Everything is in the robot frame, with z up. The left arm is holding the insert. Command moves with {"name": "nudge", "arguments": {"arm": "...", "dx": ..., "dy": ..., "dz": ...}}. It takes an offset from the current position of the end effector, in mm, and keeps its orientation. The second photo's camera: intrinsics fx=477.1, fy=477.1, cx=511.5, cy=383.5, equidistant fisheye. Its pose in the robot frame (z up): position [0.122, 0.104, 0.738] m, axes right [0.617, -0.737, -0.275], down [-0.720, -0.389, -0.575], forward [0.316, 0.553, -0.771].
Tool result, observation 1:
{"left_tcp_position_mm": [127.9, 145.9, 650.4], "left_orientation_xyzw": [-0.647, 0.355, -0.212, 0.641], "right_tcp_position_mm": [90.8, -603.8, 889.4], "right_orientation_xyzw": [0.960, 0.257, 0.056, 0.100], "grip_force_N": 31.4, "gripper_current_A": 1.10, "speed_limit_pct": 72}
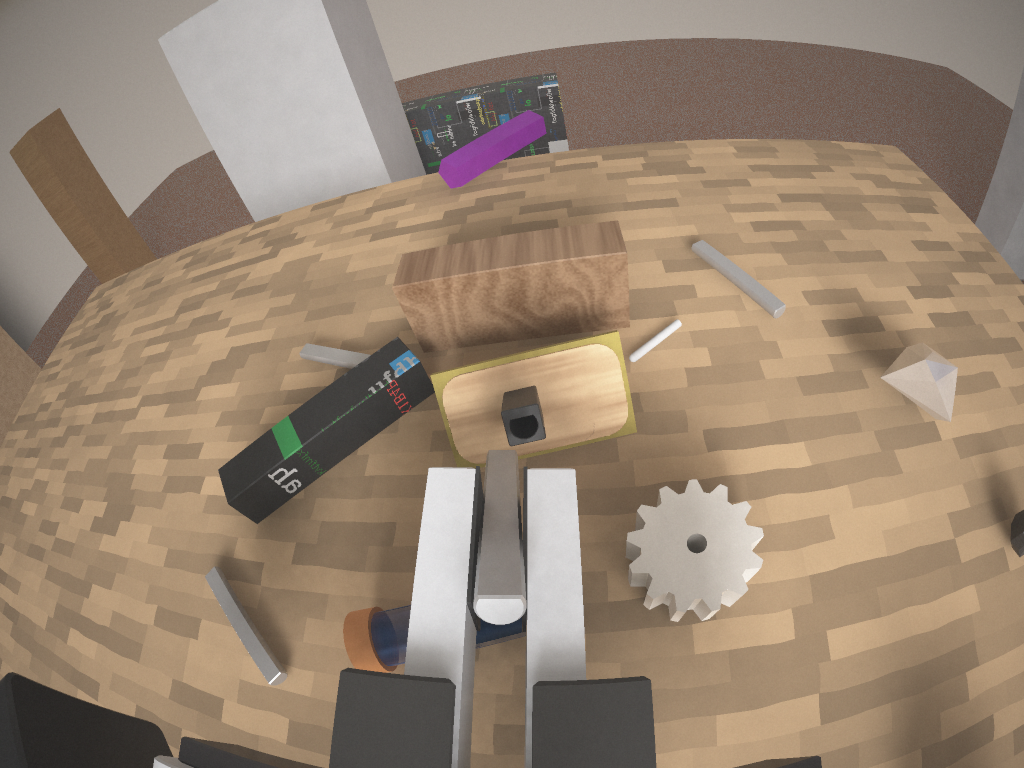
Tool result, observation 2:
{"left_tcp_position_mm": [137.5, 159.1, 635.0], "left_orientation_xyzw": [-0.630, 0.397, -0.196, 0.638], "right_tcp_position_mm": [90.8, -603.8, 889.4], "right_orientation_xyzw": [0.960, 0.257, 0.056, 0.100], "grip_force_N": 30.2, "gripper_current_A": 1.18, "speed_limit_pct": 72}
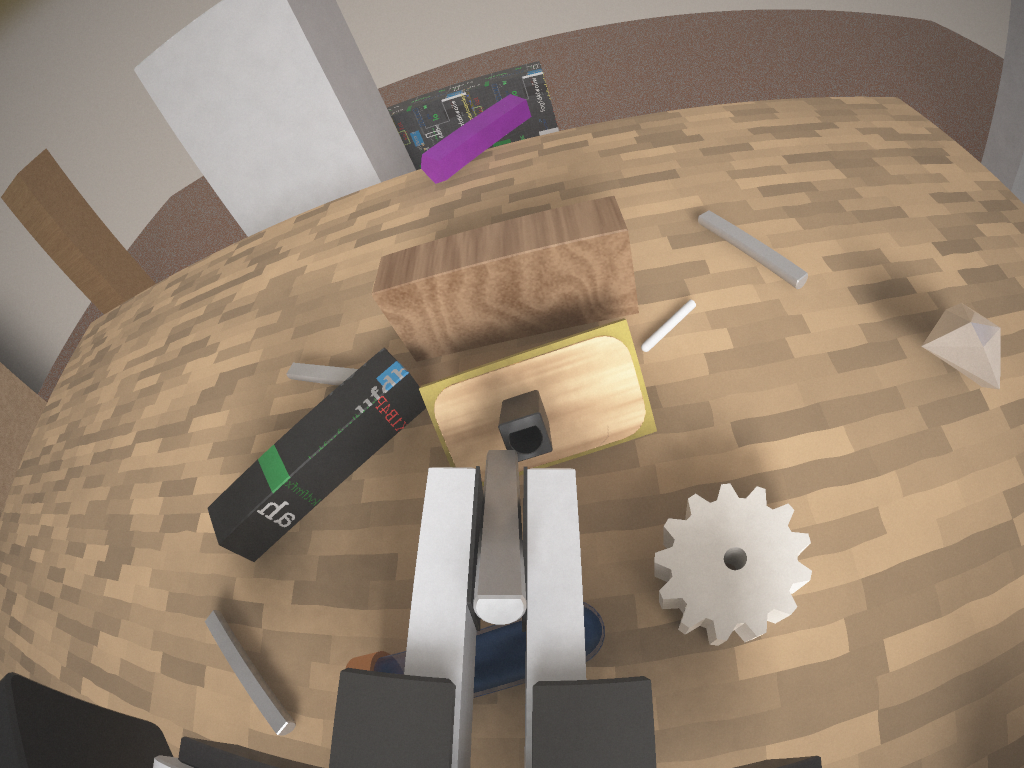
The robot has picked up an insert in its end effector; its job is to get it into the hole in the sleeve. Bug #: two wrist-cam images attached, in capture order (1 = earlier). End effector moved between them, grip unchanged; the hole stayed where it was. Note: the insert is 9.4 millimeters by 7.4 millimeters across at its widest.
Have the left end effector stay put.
{"name": "nudge", "arguments": {"arm": "left", "dx": 0.0, "dy": 0.0, "dz": 0.0}}
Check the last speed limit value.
72%
